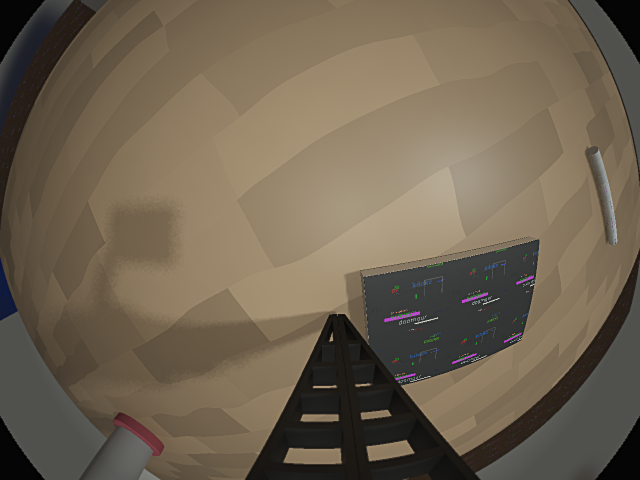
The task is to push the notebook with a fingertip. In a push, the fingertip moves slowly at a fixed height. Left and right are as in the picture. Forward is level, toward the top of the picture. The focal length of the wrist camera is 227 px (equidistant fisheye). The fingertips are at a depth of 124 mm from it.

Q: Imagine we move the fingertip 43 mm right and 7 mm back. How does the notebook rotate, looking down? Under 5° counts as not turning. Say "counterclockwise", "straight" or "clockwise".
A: straight
